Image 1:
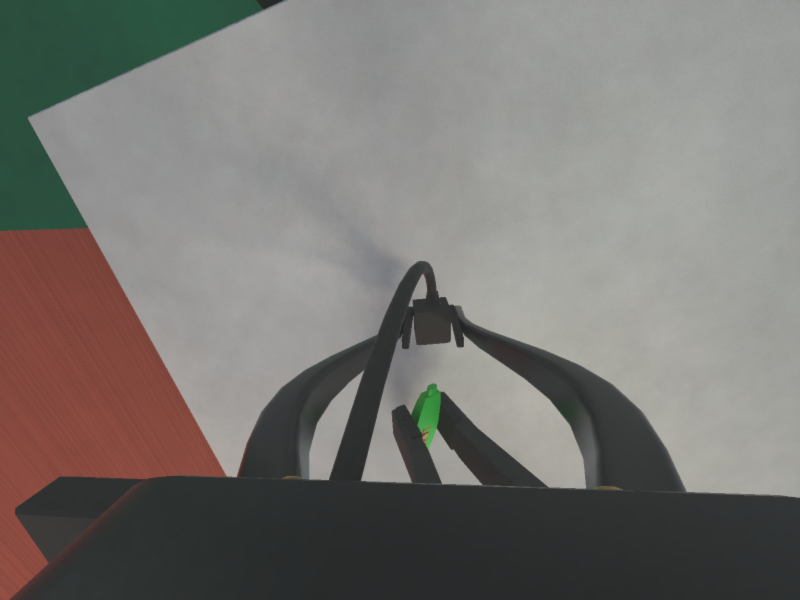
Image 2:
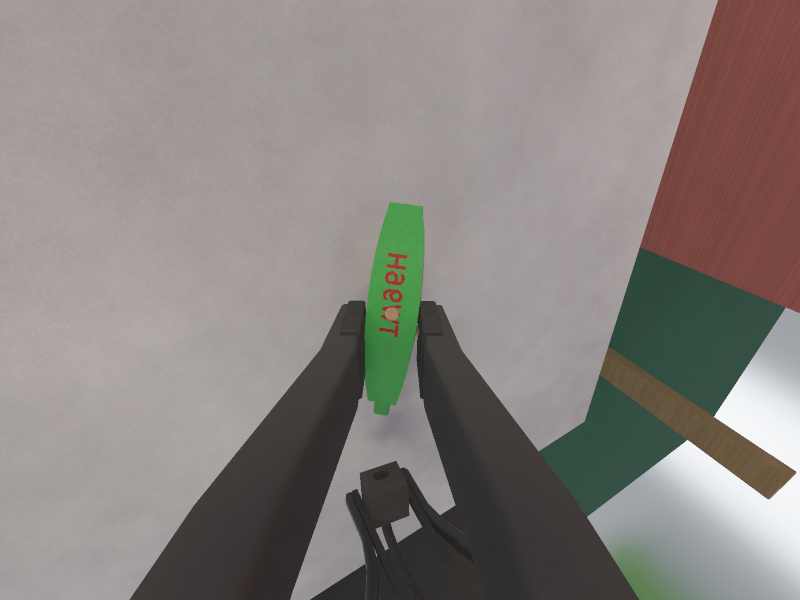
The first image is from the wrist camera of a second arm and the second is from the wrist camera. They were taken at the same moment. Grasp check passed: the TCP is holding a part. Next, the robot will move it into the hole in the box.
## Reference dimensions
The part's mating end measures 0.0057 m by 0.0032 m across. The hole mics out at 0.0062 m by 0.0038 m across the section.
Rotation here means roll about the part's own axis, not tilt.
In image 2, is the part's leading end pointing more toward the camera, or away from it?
Away
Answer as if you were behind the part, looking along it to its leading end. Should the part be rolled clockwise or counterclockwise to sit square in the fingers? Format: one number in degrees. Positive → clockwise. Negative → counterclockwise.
-8
